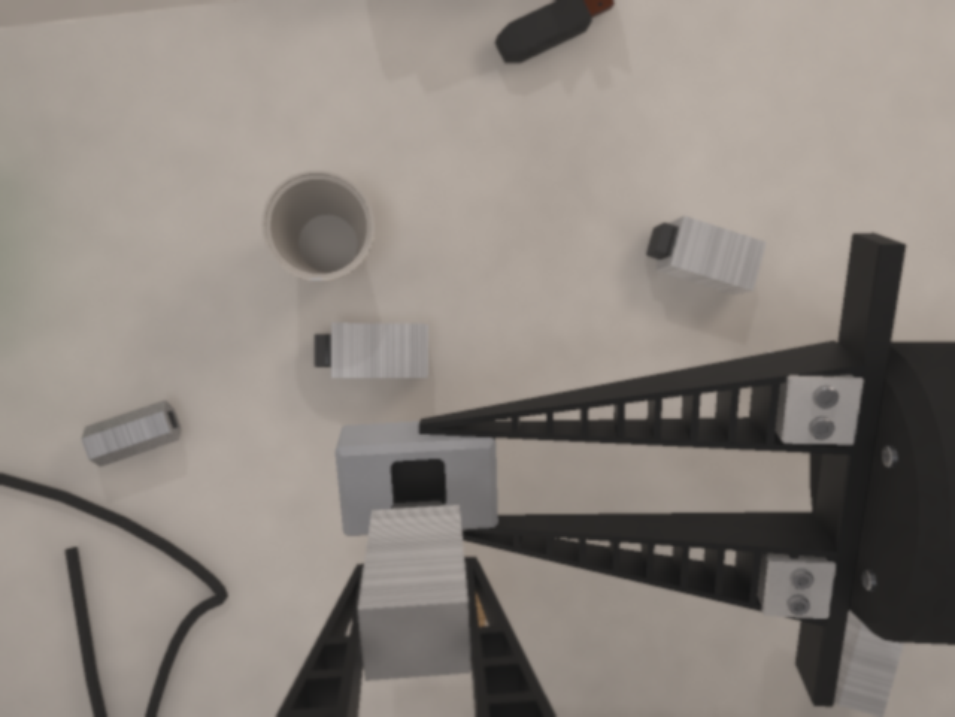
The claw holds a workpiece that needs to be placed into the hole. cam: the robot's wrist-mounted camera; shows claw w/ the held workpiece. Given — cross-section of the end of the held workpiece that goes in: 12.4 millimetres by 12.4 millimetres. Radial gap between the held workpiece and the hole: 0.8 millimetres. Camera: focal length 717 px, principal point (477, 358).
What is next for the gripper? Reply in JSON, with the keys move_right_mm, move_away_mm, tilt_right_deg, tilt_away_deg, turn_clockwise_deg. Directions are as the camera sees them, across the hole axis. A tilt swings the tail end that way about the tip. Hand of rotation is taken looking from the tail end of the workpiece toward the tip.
{"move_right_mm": 0.0, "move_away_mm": 0.0, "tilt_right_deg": 0, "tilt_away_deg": 0, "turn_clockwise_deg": 0}
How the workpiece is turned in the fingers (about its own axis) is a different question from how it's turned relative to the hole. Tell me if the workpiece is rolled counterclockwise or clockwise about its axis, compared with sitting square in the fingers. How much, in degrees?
0 degrees
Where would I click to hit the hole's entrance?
(418, 484)
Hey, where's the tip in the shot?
(418, 523)
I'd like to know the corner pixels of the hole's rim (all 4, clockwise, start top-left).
(390, 462), (443, 459), (446, 505), (394, 509)
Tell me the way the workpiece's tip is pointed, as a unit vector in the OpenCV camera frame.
[-0.07, -0.31, 0.95]
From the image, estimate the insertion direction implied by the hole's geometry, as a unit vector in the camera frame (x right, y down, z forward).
[-0.07, -0.31, 0.95]
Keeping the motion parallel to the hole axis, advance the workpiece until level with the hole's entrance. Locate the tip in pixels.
(418, 484)
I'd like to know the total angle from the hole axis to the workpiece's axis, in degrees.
0
